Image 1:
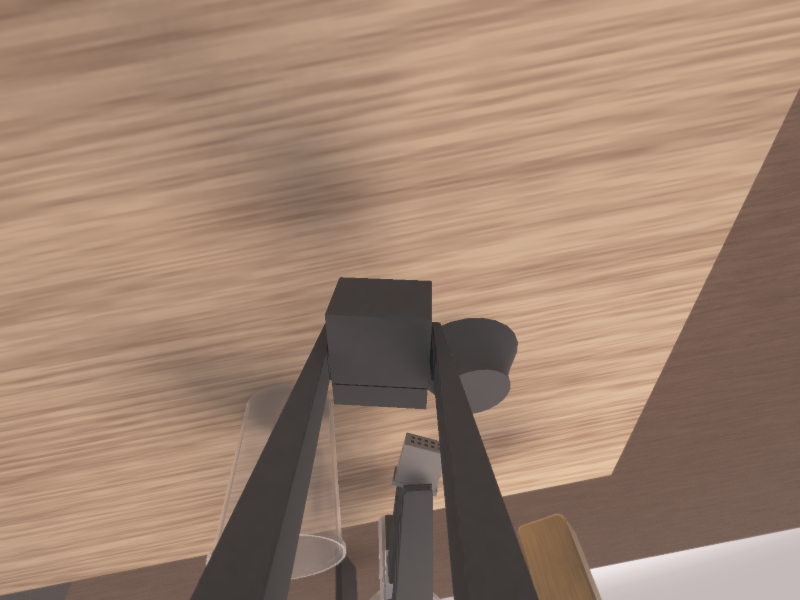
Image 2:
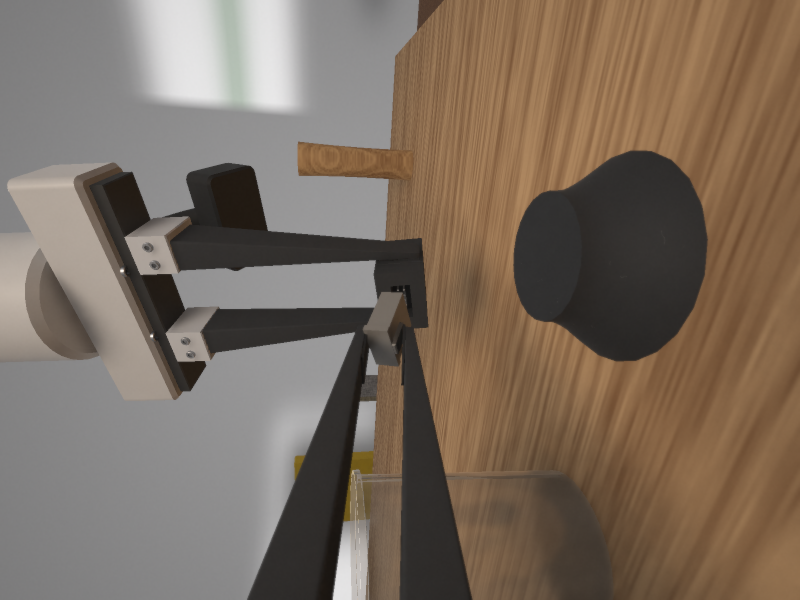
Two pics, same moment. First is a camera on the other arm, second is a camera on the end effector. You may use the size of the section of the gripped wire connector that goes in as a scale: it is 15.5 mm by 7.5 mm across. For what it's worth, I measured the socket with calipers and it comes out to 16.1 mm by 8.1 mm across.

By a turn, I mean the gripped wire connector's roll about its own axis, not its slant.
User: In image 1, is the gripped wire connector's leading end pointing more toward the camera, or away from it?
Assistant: Toward
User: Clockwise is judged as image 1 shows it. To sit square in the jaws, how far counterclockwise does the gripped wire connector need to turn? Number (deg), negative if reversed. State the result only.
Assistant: 14
